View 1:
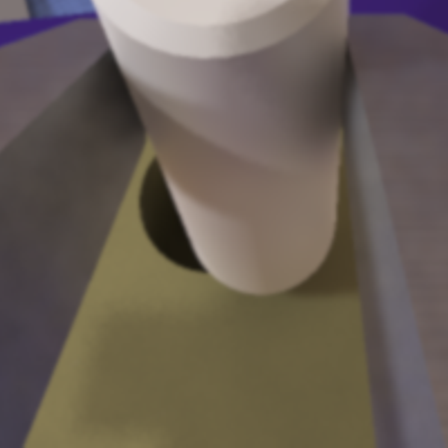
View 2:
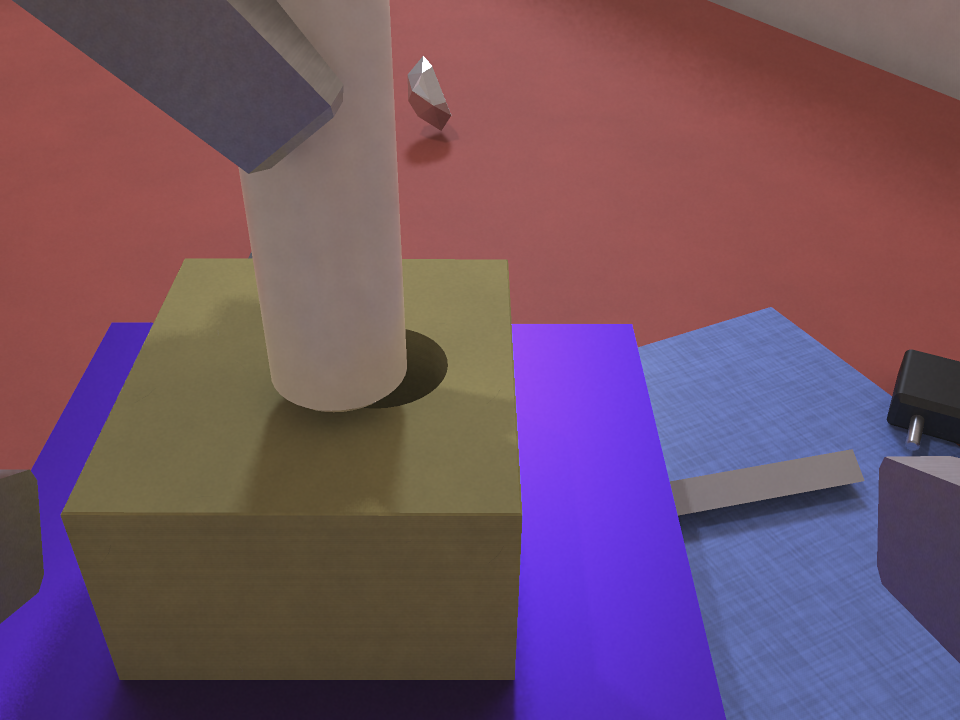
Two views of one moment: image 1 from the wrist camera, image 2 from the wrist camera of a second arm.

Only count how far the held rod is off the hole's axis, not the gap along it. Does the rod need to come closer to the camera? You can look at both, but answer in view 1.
No.
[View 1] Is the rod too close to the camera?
Yes.
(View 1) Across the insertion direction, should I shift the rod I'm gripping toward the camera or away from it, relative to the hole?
I should shift it away from the camera.
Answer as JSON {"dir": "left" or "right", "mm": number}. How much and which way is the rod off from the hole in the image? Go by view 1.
{"dir": "right", "mm": 7.5}
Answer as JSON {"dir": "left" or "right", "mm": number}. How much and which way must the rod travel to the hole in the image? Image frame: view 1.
{"dir": "left", "mm": 7.5}
